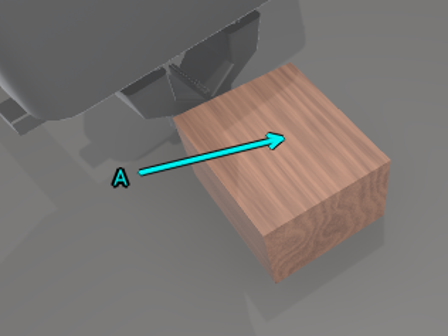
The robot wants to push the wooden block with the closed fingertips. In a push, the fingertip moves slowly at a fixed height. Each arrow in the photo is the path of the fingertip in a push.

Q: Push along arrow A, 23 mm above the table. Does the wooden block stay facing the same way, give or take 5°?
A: No.
